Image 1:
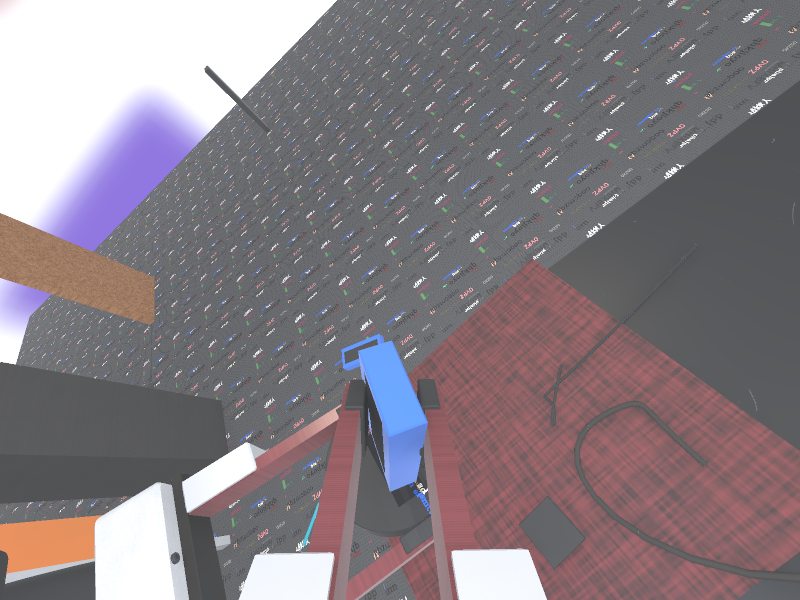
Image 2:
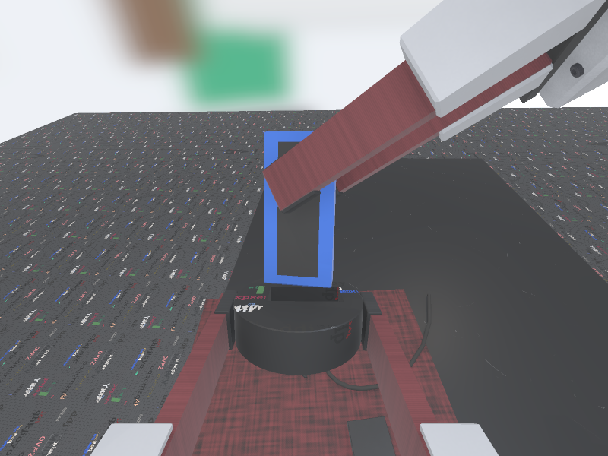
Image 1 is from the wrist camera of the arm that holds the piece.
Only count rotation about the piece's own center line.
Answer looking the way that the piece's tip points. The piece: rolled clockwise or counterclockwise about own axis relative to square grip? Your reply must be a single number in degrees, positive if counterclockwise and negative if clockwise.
20
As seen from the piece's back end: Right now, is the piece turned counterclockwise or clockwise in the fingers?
Counterclockwise
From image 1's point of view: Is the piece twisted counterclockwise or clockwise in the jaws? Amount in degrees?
20° counterclockwise
